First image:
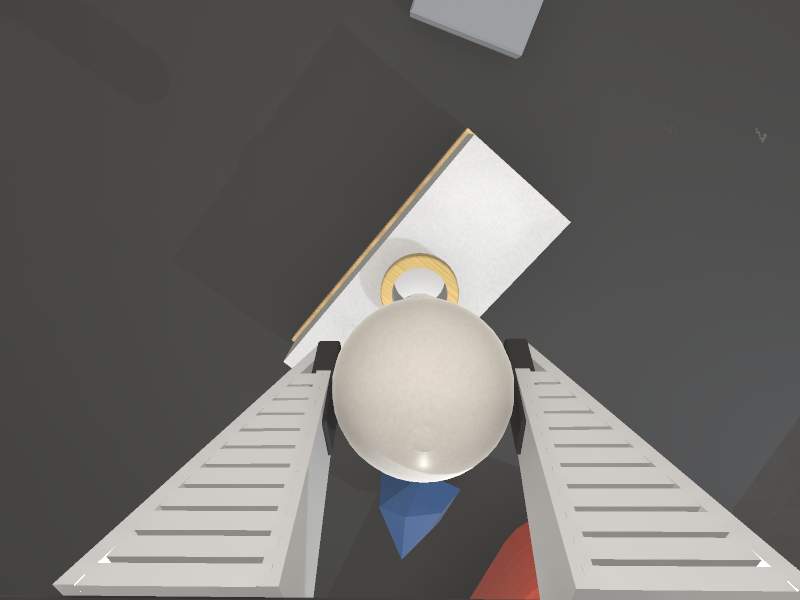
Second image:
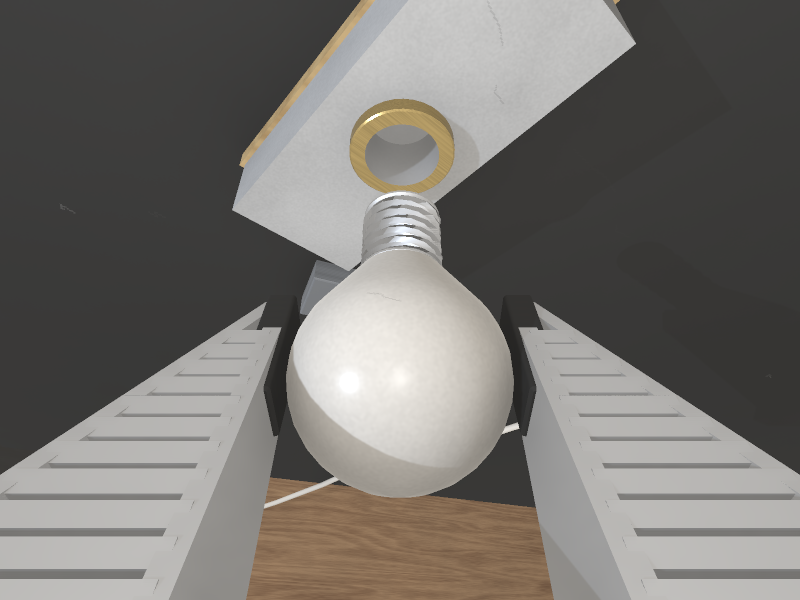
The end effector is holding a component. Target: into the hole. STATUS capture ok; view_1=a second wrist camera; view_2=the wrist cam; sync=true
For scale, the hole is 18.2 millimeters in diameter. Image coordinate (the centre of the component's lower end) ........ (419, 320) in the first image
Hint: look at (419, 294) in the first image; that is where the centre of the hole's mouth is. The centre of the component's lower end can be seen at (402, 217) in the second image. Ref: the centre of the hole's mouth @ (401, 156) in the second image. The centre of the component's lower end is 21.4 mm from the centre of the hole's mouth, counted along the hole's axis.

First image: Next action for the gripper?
It's lined up and straight, so guide it straight in.
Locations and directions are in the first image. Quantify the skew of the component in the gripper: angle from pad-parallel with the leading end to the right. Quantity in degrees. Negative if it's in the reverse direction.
-1
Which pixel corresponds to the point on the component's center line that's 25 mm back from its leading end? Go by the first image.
(421, 357)
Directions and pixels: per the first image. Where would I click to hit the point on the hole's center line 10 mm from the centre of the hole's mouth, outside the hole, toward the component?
(419, 305)
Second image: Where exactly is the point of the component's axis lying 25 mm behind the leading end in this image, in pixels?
(400, 311)
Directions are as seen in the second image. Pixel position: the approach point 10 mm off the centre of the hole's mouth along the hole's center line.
(401, 184)
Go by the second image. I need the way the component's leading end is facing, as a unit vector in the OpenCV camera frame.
[0.01, -0.81, 0.59]
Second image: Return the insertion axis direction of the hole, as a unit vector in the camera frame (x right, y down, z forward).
[0.00, -0.81, 0.59]
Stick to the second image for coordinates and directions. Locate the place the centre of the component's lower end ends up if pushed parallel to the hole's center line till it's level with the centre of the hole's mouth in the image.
(402, 155)
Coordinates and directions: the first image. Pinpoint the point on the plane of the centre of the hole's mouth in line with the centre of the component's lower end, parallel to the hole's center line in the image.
(419, 296)
